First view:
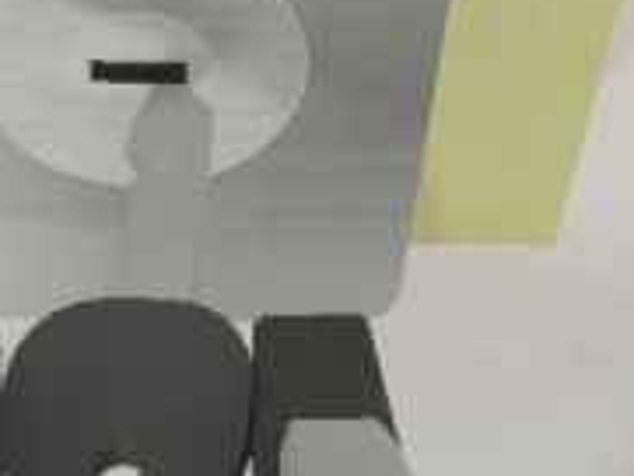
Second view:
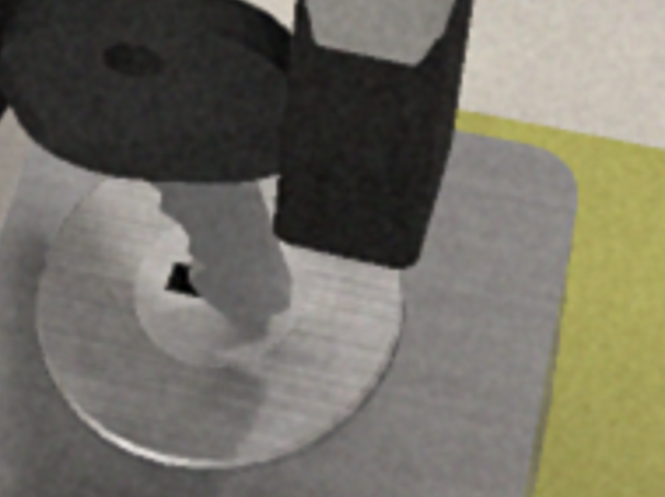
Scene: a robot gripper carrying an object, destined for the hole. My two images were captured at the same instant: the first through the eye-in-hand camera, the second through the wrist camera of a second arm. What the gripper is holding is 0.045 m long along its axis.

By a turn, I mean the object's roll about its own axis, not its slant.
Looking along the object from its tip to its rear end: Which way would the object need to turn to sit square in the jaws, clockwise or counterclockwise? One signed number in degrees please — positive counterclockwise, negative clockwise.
+8
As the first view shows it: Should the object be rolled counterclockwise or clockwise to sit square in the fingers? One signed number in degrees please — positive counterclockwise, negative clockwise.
-8
